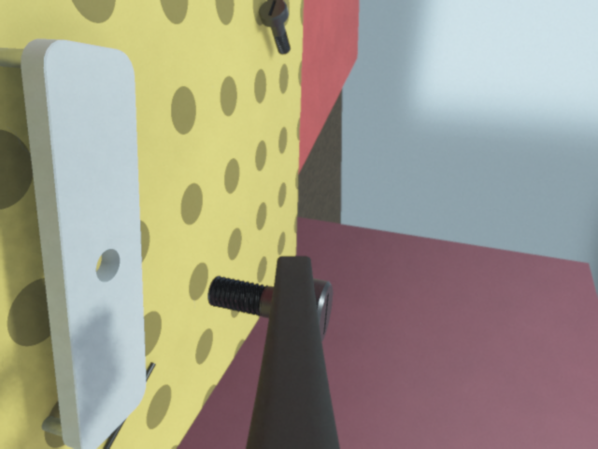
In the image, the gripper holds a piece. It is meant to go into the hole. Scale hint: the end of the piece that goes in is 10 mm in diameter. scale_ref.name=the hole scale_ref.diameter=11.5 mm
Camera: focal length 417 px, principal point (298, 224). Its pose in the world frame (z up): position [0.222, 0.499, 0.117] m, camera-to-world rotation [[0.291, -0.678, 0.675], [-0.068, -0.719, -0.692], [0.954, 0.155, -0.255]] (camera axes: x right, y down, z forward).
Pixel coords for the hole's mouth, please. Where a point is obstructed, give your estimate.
(108, 265)

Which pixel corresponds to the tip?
(214, 290)

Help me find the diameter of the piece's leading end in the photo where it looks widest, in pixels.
31 px

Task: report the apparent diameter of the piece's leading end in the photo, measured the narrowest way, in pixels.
13 px

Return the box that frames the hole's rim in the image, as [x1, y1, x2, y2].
[95, 248, 120, 282]

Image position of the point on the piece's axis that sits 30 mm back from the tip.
(305, 309)

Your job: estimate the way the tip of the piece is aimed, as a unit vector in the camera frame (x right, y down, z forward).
[-0.95, -0.15, 0.26]

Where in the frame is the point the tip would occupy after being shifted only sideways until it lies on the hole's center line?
(215, 288)

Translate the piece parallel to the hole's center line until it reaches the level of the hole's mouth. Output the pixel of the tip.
(107, 267)

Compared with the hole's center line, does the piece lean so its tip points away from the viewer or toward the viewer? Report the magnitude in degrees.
0 degrees

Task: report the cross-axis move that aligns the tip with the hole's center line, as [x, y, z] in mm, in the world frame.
[0.6, 0.3, 0.0]

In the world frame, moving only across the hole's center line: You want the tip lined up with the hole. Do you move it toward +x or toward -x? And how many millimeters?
+x, 0.6 mm

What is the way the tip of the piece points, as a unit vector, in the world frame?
[0.00, -0.01, -1.00]

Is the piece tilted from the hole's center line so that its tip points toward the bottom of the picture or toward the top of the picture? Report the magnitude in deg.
0 degrees

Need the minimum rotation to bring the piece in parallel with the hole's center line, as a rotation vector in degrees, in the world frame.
[0, 0, 0]

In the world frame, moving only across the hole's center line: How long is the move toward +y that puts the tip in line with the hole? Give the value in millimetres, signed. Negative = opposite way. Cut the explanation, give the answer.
+0.3
